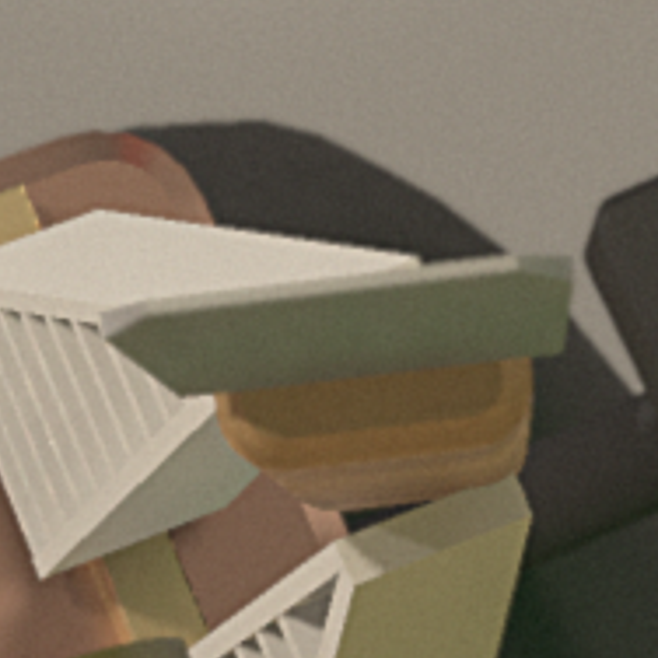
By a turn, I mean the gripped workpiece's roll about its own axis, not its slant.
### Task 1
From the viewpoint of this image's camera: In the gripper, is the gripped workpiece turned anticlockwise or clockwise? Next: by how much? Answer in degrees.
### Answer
16 degrees clockwise
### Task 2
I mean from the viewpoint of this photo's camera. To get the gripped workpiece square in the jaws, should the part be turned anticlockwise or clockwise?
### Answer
Anticlockwise
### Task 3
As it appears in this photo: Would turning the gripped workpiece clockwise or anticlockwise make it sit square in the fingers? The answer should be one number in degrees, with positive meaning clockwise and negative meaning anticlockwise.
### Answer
-16
